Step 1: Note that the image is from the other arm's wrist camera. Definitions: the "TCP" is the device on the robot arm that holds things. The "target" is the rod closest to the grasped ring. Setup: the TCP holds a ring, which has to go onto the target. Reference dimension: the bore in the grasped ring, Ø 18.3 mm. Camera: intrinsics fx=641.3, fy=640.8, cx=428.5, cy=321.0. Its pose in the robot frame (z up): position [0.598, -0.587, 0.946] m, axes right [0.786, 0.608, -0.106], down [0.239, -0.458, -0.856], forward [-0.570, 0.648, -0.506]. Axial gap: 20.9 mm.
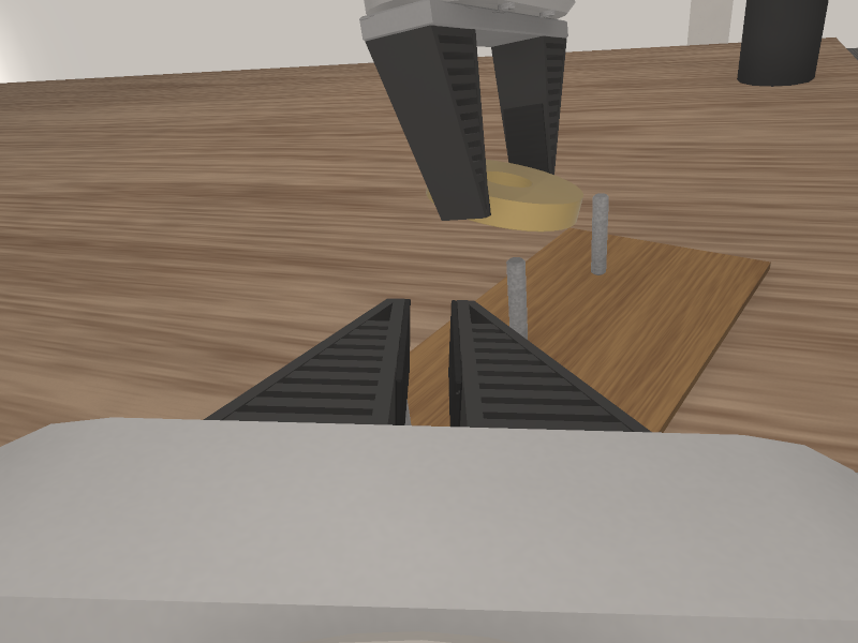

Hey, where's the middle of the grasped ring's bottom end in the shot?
(500, 204)

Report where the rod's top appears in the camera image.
(515, 260)

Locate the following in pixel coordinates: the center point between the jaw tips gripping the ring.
(502, 202)

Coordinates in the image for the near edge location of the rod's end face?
(515, 263)

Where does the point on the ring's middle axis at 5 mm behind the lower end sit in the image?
(503, 190)

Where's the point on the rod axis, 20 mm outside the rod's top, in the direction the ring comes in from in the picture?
(513, 207)

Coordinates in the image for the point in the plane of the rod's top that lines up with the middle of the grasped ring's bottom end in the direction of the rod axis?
(503, 259)

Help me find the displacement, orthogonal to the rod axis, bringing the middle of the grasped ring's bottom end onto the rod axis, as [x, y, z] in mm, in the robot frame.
[4.1, 1.5, 0.0]

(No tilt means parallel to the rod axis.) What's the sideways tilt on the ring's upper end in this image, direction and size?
Right, 14.5°

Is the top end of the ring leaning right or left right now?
Right

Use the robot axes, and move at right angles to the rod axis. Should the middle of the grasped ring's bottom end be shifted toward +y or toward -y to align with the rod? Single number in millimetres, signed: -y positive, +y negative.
-1.5

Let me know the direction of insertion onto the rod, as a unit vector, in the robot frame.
[0.00, 0.00, -1.00]

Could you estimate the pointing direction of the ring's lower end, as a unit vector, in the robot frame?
[-0.17, -0.21, -0.96]

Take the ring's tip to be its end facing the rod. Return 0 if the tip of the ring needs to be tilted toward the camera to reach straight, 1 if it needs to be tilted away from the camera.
1

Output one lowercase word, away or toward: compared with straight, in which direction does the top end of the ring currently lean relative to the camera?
away
